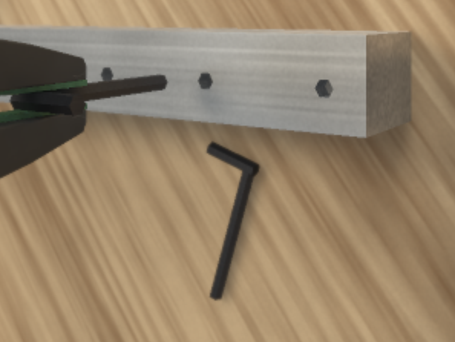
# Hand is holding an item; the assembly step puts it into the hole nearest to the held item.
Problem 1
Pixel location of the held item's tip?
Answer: (161, 82)
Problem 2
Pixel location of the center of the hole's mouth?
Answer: (205, 81)
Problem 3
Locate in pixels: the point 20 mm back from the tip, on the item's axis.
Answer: (91, 91)
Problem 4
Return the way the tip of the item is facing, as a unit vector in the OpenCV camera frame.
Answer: [0.51, 0.00, 0.86]
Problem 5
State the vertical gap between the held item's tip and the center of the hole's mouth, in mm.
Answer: 7.6
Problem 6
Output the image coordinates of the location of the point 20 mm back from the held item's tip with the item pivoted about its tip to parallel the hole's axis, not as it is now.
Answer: (91, 91)
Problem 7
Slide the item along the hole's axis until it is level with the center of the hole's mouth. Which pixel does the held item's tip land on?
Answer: (184, 79)
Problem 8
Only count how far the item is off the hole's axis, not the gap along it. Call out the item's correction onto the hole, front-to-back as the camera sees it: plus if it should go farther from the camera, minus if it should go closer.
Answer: -5.6 mm
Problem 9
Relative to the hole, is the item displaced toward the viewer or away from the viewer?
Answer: Away from the viewer
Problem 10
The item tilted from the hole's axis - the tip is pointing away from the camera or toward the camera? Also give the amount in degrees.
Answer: 0 degrees
